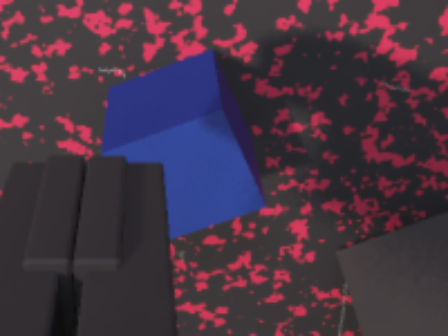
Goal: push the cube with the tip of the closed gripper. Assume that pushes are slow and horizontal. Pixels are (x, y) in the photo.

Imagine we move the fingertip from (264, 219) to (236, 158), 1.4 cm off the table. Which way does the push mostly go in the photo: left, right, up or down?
up

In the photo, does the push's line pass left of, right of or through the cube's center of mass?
Right of it

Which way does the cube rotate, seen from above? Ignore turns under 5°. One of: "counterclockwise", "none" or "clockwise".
counterclockwise
